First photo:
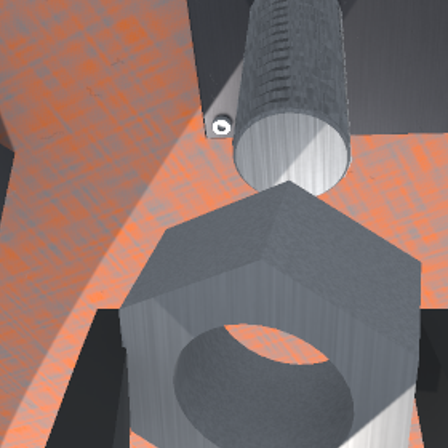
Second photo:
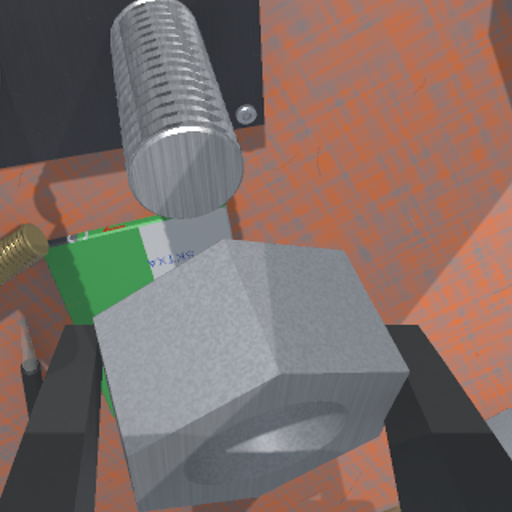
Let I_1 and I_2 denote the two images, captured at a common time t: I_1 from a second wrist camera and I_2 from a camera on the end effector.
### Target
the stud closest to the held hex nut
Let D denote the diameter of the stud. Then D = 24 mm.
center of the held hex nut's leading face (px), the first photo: (286, 303)
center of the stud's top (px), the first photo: (290, 158)
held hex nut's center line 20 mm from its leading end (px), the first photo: (261, 396)
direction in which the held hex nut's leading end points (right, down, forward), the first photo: [0.28, -0.43, 0.86]
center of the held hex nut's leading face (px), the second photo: (219, 319)
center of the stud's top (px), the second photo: (187, 176)
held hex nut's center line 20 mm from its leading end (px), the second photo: (266, 442)
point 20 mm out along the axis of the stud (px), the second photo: (203, 247)
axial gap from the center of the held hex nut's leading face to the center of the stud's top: 36 mm
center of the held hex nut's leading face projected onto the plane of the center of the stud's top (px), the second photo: (187, 176)
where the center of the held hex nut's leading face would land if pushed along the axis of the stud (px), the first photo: (291, 158)

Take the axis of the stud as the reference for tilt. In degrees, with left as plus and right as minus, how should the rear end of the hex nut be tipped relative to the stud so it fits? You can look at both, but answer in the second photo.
+7°

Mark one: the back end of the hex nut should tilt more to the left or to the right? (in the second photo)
left

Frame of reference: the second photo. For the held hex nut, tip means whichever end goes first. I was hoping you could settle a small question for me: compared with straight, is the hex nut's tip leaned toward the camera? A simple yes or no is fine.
Yes

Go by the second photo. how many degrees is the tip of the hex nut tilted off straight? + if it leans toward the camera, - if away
+12°

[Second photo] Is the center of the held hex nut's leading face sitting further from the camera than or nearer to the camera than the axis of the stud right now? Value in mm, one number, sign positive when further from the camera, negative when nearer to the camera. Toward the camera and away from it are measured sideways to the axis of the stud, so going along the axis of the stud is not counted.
0

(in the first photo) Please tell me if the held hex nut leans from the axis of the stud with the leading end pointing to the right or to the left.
right

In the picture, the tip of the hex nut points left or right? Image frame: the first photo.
right
